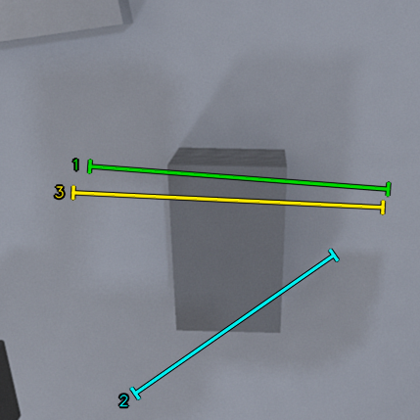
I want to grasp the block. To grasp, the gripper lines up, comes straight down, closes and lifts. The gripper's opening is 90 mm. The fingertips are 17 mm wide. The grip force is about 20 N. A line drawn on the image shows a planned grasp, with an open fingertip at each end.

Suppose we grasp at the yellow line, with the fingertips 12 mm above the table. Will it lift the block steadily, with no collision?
Yes.
